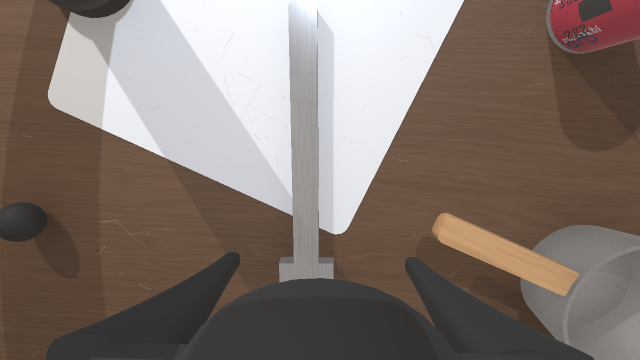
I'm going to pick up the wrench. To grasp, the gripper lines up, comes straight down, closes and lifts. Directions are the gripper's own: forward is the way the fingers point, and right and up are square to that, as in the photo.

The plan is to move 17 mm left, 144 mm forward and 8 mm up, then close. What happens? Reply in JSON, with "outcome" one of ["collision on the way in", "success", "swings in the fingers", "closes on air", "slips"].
{"outcome": "success"}

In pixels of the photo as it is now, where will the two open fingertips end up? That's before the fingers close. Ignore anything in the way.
[264, 184] and [348, 186]

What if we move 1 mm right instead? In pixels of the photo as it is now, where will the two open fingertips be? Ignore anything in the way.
[242, 259] and [407, 264]

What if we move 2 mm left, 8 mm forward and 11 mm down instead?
[241, 272] and [396, 276]

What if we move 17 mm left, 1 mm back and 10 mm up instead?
[203, 239] and [371, 244]

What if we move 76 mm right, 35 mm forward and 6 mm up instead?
[385, 227] and [520, 230]
